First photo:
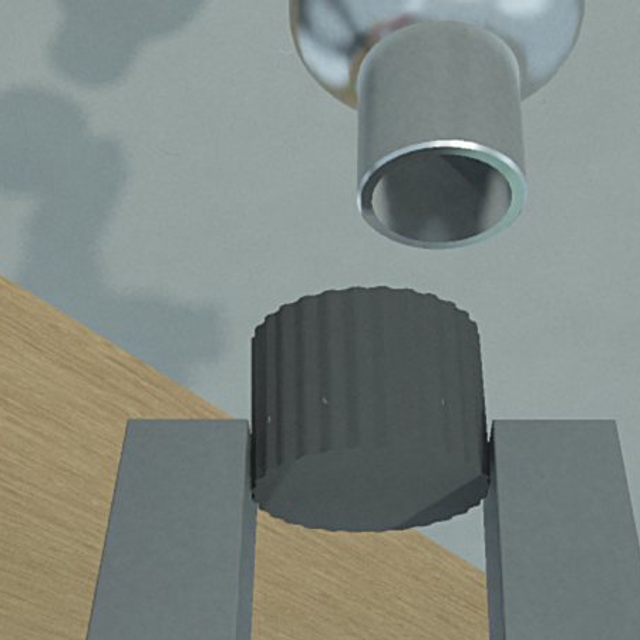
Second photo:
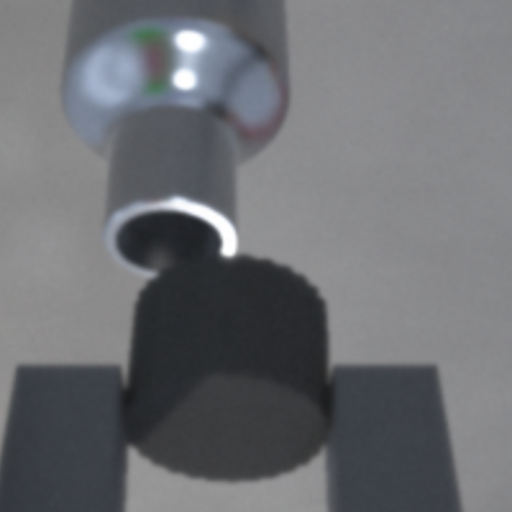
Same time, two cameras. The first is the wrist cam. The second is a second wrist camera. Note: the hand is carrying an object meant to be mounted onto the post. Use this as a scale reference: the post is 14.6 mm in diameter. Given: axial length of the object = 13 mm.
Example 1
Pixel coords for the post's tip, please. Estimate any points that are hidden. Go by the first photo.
(441, 200)
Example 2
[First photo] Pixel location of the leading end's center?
(365, 343)
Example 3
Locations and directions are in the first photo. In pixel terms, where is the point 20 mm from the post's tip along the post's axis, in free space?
(448, 404)
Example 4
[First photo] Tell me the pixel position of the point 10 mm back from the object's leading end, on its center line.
(369, 453)
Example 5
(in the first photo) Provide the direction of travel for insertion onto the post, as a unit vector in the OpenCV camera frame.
[0.02, -0.88, 0.48]
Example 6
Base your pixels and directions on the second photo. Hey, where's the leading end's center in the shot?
(231, 316)
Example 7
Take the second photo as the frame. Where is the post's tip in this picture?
(169, 242)
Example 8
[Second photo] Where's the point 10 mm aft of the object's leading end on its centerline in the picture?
(227, 400)
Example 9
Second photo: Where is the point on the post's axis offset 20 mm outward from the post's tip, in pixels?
(164, 406)
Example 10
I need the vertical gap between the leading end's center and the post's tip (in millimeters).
11.9 mm
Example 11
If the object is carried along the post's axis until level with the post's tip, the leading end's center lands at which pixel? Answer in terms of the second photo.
(230, 220)
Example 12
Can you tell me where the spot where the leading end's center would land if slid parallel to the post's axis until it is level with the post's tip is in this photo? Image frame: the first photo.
(365, 229)
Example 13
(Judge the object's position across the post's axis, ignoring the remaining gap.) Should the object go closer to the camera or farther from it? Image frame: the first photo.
Closer
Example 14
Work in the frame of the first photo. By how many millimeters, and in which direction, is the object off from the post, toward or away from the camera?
3.7 mm away from the camera
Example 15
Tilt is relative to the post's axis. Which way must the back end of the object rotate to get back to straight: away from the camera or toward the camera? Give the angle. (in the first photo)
Toward the camera, 5°
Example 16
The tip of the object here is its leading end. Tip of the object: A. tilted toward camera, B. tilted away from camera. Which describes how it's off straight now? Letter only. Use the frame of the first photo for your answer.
A
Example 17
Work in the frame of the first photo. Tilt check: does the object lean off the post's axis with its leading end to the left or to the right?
left
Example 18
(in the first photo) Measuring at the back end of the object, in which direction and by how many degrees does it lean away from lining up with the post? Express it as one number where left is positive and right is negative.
-2°
